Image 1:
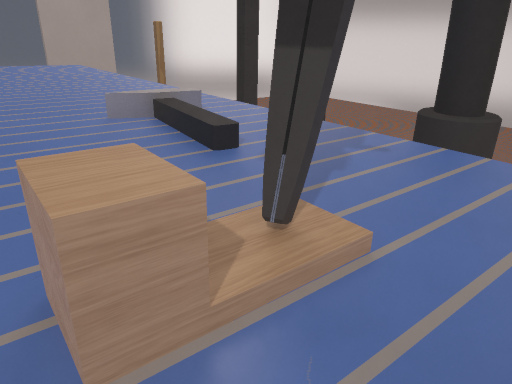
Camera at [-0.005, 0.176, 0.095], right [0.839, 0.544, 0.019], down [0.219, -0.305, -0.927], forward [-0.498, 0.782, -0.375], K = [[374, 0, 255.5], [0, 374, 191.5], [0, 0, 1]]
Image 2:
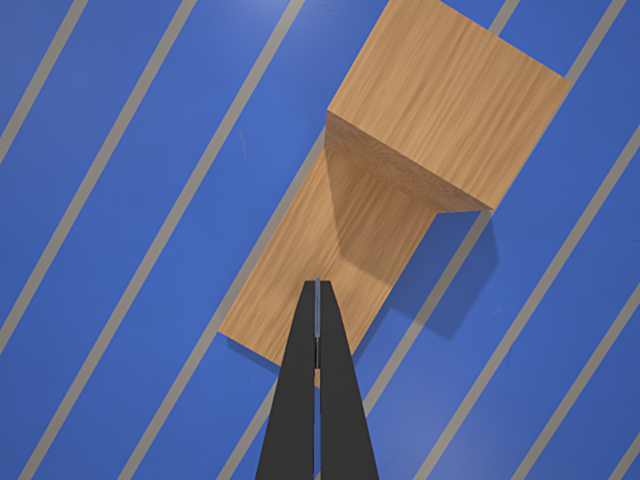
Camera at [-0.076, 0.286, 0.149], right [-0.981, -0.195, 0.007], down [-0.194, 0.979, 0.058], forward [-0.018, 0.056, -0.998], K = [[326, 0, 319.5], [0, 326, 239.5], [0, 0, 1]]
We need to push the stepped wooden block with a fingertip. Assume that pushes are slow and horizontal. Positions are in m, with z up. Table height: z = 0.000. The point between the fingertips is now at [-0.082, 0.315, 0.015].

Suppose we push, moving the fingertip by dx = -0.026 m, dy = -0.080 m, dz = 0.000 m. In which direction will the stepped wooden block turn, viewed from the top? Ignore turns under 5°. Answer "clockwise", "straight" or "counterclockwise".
straight

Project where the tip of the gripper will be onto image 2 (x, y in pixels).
[418, 112]

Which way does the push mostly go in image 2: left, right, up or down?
up

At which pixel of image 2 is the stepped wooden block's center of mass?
[387, 174]

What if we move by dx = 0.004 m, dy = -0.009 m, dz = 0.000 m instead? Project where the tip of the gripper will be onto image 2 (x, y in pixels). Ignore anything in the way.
[312, 269]
